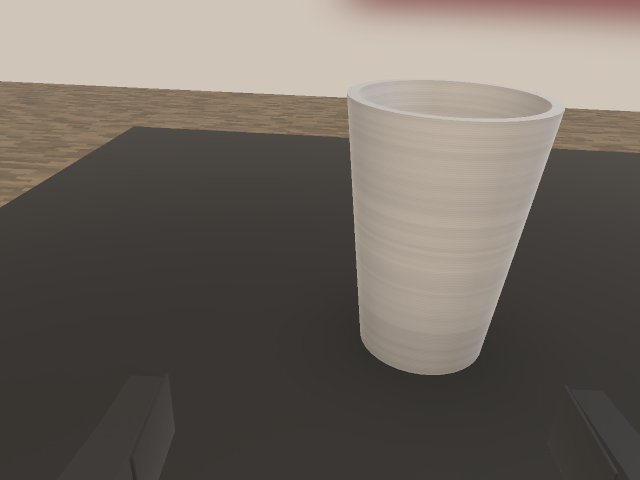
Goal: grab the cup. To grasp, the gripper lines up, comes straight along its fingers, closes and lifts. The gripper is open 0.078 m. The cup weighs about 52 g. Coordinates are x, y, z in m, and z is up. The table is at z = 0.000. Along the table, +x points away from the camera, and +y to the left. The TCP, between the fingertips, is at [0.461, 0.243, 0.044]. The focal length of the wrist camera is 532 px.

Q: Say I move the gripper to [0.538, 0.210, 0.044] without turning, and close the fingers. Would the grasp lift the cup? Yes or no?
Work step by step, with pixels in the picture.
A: Open fingertips: [331, 238] and [563, 245]
Their height above the table: 0.044 m
Way in: clear.
The fingers overlap it by 0.020 m from their tips.
Width at the pads: 0.053 m
Once gripped, the pads press on it about 20° from head-on.
Weight: about 52 g
Center of mass: [433, 232]
The pads can hold that.
Answer: Yes

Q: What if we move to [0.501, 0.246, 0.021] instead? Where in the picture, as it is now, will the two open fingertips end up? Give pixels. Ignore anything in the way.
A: [206, 363] and [474, 371]

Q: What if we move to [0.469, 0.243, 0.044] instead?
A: [182, 373] and [538, 385]

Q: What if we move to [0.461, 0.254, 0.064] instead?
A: [102, 317] and [520, 330]

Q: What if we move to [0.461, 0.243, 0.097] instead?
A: [141, 149] and [628, 165]

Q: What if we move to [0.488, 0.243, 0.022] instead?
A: [204, 391] and [496, 401]
